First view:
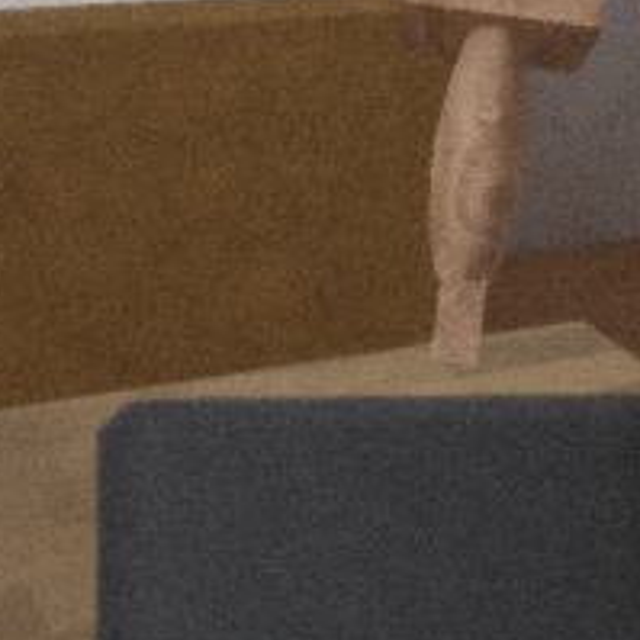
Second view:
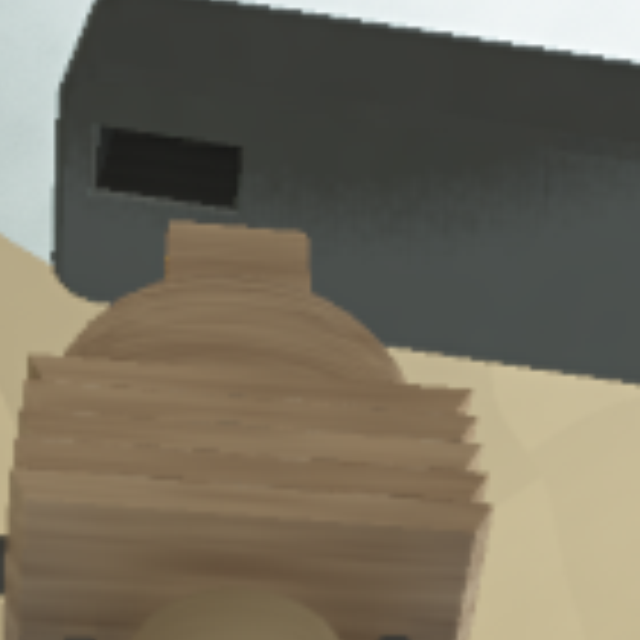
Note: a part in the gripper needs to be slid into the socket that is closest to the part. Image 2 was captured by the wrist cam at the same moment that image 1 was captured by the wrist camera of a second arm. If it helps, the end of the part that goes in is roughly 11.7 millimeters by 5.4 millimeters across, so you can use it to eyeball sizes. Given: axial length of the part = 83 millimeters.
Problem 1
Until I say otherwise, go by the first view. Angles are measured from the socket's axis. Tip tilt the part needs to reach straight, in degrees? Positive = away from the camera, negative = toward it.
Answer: -7°

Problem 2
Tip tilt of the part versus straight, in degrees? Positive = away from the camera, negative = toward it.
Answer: +7°

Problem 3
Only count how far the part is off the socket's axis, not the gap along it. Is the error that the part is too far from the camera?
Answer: No

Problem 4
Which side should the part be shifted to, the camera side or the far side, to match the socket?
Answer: The far side, 8 mm.
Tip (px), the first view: [452, 362]
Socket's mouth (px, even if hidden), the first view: [427, 493]
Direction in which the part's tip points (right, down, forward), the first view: [-0.13, 0.99, 0.03]
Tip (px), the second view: [235, 253]
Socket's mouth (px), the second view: [166, 170]
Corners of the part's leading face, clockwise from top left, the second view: [172, 220], [303, 232], [296, 285], [167, 274]
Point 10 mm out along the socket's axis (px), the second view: [148, 230]
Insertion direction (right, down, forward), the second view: [0.10, -0.63, 0.77]
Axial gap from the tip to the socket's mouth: 16 mm
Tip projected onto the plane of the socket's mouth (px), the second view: [259, 154]
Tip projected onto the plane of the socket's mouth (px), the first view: [454, 490]
